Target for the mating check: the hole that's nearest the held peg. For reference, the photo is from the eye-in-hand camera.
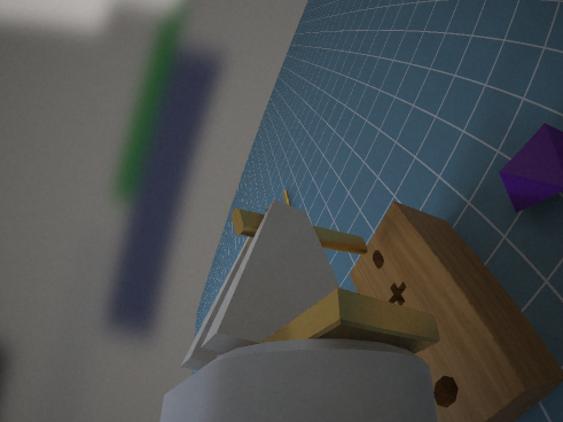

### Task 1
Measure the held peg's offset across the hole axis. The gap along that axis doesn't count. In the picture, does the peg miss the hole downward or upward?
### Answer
It misses upward in the picture.
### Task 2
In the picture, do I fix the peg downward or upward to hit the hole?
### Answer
Fix it downward in the picture.
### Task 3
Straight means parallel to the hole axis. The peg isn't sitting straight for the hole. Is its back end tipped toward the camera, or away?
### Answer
Toward
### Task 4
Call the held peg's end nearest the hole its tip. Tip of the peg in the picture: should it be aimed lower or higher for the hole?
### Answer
lower
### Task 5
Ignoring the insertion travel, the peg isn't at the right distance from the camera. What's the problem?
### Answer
It's too far from the camera.
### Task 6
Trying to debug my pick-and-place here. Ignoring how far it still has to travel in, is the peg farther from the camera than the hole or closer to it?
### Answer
Farther
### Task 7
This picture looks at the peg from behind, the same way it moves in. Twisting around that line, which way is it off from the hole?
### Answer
Clockwise.
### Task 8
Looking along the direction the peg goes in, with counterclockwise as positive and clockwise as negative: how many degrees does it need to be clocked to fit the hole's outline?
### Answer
17.1°
